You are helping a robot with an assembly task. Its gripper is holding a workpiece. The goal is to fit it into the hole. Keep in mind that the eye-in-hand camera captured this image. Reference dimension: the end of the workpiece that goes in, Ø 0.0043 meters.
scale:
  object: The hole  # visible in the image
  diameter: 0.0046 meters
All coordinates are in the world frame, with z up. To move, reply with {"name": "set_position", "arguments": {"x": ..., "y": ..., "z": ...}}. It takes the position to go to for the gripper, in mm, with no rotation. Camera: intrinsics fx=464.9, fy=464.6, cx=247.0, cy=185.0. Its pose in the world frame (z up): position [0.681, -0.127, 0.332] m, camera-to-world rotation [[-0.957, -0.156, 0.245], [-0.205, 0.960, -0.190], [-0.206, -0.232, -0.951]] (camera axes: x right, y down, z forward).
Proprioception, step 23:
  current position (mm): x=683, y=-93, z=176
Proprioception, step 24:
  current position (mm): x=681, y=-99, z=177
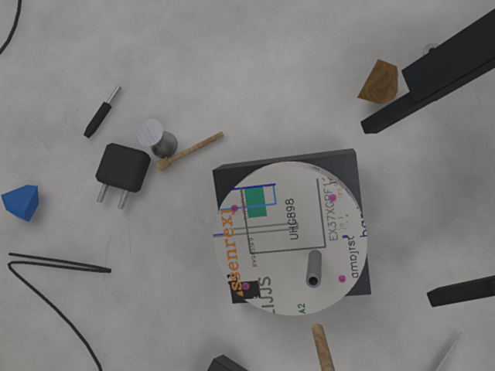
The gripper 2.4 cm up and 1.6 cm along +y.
{"name": "set_position", "arguments": {"x": 681, "y": -83, "z": 201}}
